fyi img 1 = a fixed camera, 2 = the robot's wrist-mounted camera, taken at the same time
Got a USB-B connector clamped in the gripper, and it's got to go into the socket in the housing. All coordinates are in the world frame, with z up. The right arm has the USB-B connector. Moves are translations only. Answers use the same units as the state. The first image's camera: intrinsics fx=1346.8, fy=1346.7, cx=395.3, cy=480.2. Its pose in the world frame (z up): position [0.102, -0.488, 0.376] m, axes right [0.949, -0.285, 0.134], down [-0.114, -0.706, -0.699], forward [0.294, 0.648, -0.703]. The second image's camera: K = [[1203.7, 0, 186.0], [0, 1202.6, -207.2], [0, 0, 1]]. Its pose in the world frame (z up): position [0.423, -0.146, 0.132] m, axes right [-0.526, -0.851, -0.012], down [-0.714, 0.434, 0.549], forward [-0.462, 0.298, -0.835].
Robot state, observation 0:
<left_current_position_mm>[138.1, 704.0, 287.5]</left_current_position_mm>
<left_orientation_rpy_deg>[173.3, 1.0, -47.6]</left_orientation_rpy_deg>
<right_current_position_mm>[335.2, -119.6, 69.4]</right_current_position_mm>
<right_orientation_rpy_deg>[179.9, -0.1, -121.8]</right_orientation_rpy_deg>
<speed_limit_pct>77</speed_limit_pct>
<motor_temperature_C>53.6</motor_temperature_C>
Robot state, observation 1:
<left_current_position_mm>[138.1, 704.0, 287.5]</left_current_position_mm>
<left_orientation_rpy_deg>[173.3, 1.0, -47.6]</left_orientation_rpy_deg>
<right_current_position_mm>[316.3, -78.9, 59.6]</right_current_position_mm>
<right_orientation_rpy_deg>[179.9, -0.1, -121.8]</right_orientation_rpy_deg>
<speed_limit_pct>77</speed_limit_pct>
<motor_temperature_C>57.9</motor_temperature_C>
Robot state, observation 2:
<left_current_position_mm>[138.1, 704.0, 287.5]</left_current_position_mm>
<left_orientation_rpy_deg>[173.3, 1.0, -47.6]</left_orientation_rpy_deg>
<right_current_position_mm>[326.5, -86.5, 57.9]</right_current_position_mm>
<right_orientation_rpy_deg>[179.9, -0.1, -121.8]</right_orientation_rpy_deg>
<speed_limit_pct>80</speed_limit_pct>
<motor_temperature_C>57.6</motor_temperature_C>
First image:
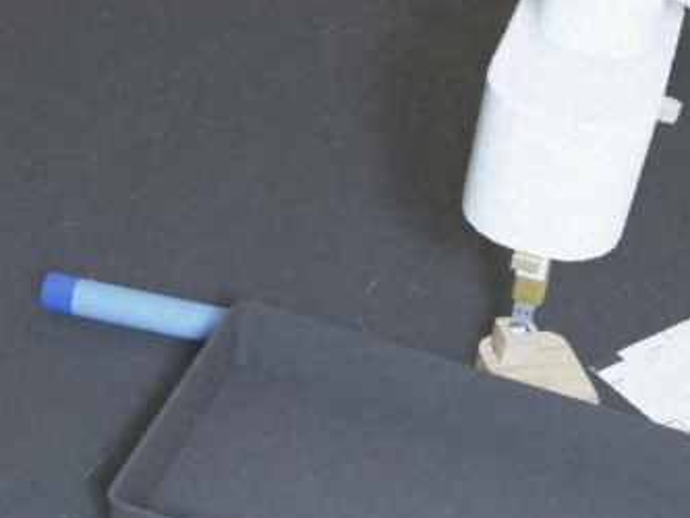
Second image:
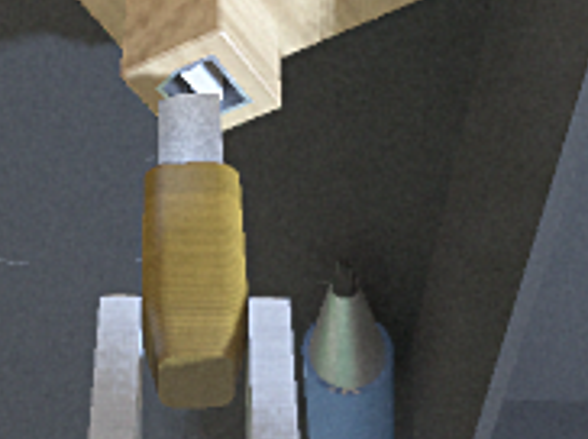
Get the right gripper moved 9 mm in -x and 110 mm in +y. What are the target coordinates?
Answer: [317.5, 23.5, 57.9]
